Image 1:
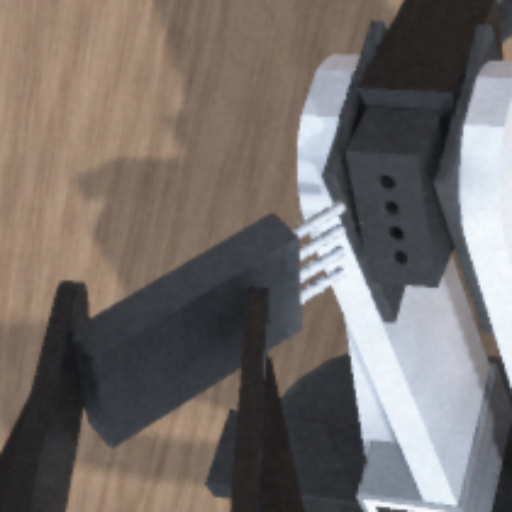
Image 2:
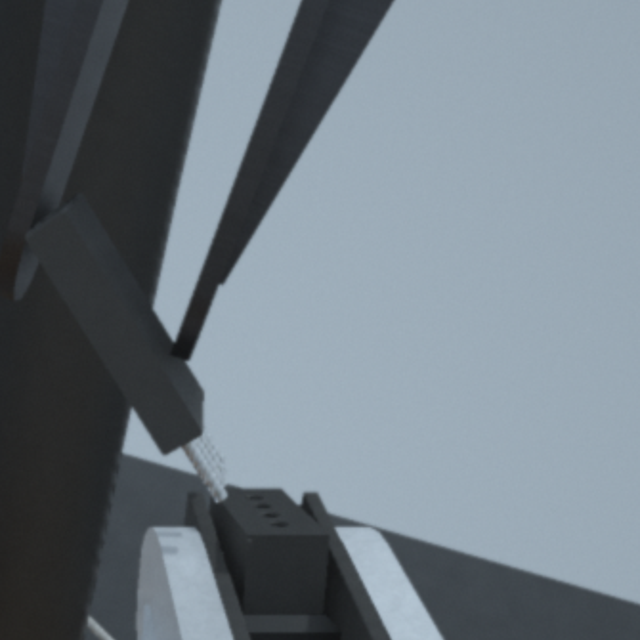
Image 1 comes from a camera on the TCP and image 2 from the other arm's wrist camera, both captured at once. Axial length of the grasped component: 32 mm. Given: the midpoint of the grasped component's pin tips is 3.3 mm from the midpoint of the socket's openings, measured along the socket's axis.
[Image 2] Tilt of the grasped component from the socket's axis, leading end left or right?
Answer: Right
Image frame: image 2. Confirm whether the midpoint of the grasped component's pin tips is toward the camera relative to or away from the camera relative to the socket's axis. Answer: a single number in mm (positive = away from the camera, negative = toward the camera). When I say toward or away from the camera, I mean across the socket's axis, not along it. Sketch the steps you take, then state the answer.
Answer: Image 2: leading end at [221, 480], socket at [265, 510]
Image 1: leading end at [341, 239], socket at [392, 221]
Let g be the gap along the axis, d the offset away from image 2's camera, and s the offset to the right in image 2
s ≈ -4.7 mm
In image 2 it looks 2.7 mm out along the axis: 0.97 g + 0.26 d = 2.7
In image 1 it looks 4.1 mm out along the axis: 0.69 g - 0.71 d - 0.16 s = 4.1
Solving: g = 3.2 mm, d = -1.6 mm
So: -1.6
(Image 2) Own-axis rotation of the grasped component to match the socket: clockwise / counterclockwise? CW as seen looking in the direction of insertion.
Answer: Counterclockwise
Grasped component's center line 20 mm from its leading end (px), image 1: [190, 331]
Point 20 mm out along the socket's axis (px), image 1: [335, 346]
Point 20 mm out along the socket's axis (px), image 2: [278, 318]
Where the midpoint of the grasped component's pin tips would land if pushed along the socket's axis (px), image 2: [219, 511]
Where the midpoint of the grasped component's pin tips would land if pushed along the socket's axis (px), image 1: [350, 220]
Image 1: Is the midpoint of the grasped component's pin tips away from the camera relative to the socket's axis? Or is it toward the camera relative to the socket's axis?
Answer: Away
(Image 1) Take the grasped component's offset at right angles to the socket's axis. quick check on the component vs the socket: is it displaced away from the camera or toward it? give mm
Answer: away from the camera, 2.6 mm
